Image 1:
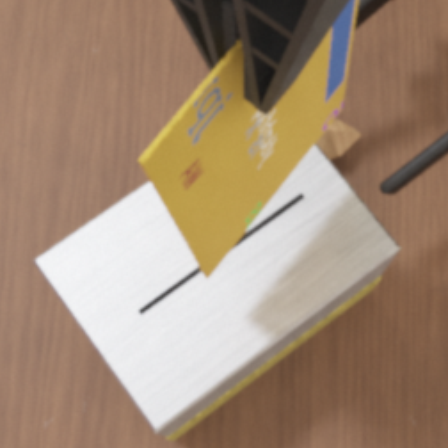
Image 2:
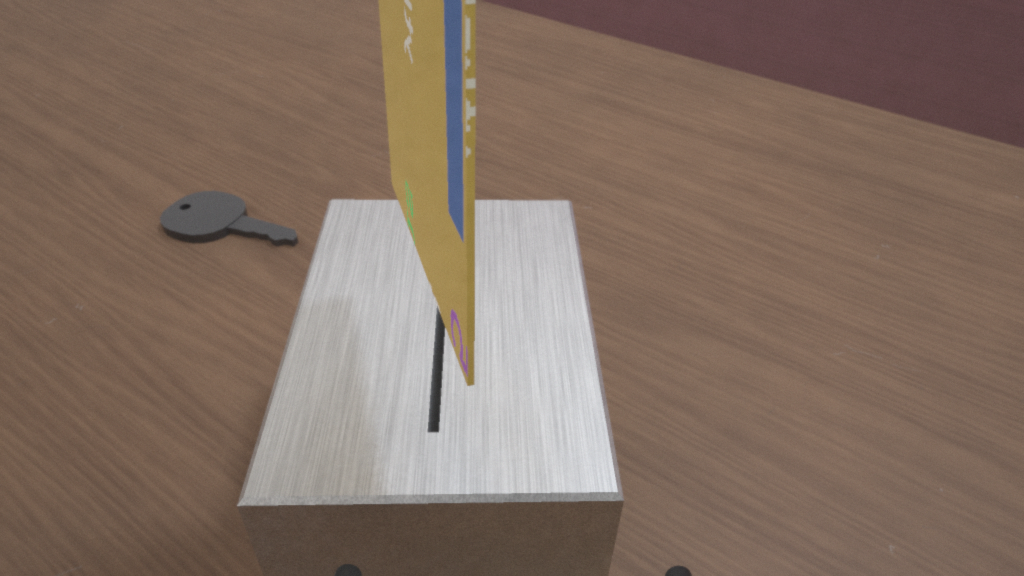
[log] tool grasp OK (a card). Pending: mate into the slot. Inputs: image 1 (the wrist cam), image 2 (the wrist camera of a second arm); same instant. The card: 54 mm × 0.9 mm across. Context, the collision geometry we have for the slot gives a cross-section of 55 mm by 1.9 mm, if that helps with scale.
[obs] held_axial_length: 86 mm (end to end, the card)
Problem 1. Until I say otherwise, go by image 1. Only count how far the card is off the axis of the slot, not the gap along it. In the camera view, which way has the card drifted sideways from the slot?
To the right
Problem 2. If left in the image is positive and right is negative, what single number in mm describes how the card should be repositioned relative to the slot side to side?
+13.2 mm
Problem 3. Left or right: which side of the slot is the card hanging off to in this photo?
right
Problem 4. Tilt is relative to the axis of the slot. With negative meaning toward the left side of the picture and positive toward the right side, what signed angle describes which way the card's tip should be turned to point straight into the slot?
-3°
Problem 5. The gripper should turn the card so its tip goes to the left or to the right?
So the tip goes to the left.
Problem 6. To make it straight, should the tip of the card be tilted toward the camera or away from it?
The tip should be tilted 2° toward the camera.
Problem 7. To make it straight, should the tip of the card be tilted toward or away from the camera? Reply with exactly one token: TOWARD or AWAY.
TOWARD
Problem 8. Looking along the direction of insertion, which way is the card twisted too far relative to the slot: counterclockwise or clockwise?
counterclockwise
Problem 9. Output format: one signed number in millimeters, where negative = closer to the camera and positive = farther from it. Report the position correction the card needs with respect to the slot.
-9.2
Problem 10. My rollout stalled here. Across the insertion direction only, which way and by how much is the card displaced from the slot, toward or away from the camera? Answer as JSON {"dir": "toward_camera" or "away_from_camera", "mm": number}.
{"dir": "away_from_camera", "mm": 9.2}
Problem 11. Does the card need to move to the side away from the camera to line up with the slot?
No
